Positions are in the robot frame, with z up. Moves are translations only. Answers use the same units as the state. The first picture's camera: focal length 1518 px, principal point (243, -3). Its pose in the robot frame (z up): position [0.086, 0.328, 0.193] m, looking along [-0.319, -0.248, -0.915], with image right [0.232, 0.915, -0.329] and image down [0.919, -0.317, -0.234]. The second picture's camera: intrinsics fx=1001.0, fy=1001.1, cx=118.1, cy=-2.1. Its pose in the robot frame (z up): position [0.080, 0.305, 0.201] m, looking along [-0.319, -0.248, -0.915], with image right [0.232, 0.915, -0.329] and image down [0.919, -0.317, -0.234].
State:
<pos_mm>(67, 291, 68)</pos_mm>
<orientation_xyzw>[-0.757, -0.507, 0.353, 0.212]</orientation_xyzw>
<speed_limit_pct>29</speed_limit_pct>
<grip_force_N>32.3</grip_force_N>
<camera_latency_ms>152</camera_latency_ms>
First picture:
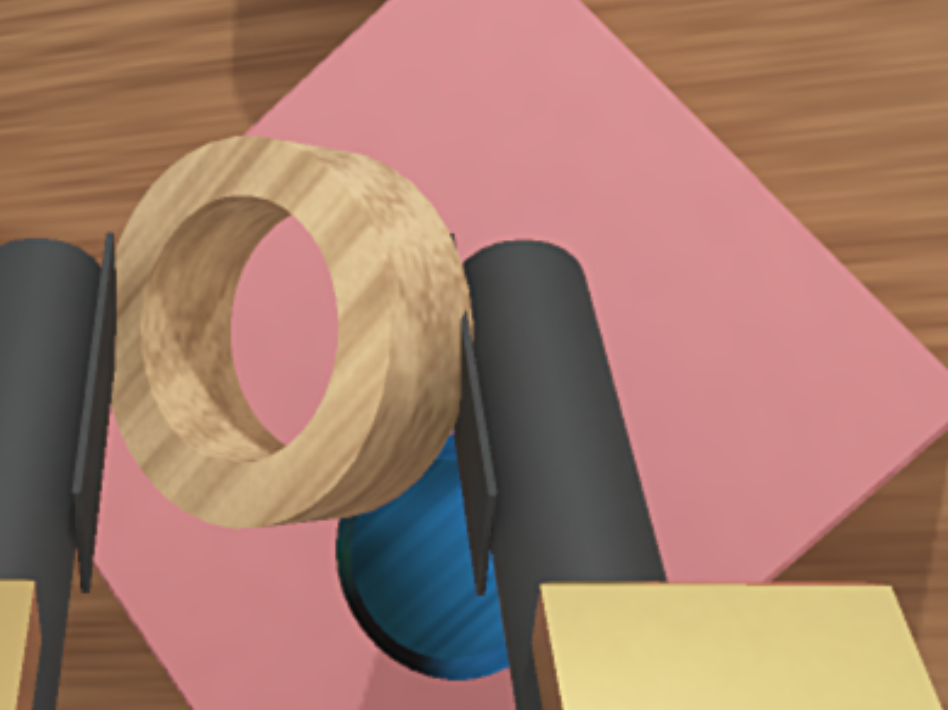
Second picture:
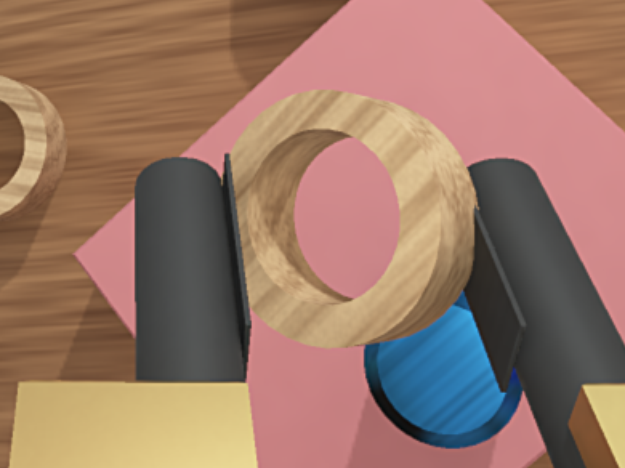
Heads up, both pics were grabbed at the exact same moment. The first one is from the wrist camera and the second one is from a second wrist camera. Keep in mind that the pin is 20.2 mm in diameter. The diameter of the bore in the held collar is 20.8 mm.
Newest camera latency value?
152 ms

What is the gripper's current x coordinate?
67

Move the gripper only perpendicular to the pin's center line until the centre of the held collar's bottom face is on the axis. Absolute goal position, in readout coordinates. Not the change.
(87, 294, 68)
